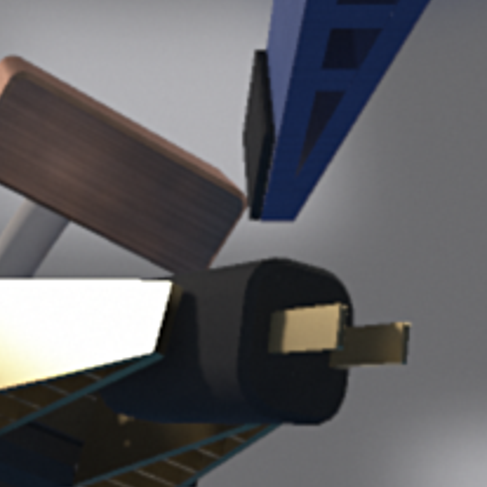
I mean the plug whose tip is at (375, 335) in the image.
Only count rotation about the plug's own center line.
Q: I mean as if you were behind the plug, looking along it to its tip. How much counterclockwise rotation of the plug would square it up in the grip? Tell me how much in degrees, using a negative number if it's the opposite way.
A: +12
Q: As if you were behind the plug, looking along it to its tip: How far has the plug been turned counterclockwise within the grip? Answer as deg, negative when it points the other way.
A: -12
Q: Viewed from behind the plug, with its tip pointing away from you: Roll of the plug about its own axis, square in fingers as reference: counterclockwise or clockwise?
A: Clockwise
